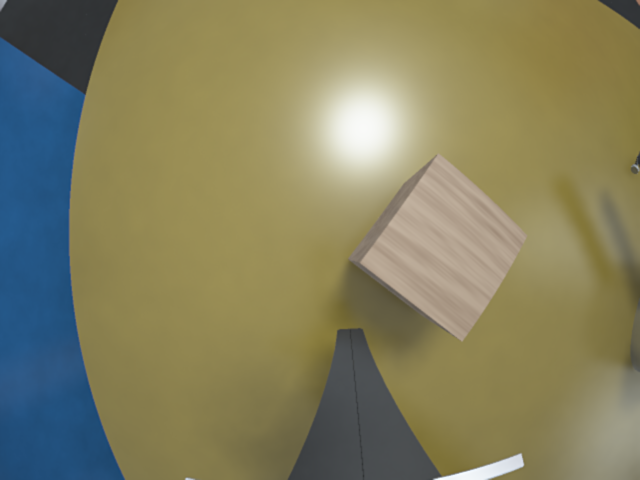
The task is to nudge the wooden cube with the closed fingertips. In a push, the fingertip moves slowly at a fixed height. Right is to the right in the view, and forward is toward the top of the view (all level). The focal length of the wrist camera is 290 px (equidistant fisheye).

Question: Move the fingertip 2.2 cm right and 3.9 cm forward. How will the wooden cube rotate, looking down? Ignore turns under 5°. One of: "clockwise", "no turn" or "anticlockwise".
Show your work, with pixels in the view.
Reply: The push goes from (349, 331) to (400, 244).
In the view, it goes mostly up.
The center of mass is at (430, 249). Projected to the push's height, it's at (438, 248).
The push's line passes left of the center of mass.
Pushing up, left of the center of mass, turns it clockwise.
Answer: clockwise

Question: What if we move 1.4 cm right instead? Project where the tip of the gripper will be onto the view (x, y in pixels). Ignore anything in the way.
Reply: (381, 330)

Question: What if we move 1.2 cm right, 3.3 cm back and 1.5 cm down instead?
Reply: (368, 383)
